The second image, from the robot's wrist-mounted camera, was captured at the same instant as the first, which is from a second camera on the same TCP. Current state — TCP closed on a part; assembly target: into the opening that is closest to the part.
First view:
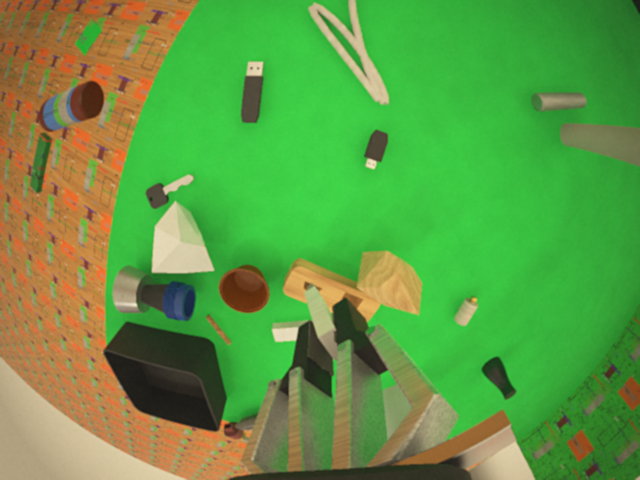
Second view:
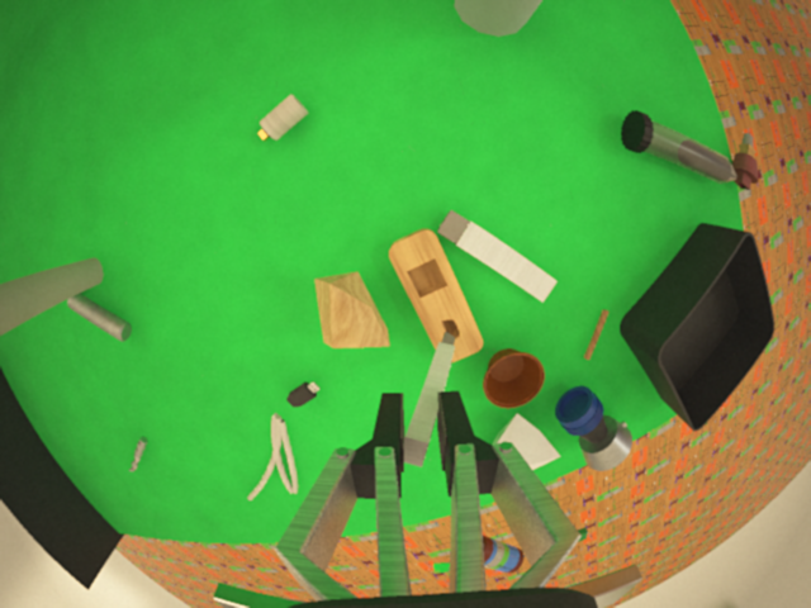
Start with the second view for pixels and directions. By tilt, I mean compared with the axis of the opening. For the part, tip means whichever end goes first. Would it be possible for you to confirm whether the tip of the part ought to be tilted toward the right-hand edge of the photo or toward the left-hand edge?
It ought to be tilted toward the left-hand edge.
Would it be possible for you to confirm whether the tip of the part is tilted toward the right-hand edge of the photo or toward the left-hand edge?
It is tilted toward the right-hand edge.
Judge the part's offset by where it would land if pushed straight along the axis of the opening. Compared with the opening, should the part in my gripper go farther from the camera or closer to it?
It should go closer to the camera.
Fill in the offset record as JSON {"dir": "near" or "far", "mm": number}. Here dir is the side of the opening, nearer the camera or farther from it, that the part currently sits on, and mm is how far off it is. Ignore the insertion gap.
{"dir": "far", "mm": 2}
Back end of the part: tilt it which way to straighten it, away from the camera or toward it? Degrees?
Toward the camera, 4°
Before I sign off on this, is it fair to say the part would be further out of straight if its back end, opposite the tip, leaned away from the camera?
Yes
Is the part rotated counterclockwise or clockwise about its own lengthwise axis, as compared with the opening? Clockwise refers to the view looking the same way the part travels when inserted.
Clockwise
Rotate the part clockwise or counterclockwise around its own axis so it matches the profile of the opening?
Counterclockwise
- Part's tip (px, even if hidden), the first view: [312, 292]
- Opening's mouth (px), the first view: [311, 288]
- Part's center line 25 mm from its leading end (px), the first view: [317, 303]
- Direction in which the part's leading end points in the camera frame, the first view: [-0.15, -0.11, 0.98]
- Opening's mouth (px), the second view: [451, 329]
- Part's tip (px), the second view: [448, 343]
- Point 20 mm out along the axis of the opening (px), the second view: [455, 342]
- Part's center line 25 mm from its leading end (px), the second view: [441, 366]
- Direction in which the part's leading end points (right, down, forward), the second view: [0.26, -0.42, 0.87]
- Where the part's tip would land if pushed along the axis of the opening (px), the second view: [446, 334]
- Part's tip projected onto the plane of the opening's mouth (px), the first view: [312, 283]
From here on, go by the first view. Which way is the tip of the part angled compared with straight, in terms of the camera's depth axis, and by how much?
Away from the camera, 15°
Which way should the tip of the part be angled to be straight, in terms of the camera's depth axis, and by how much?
Toward the camera, 15°
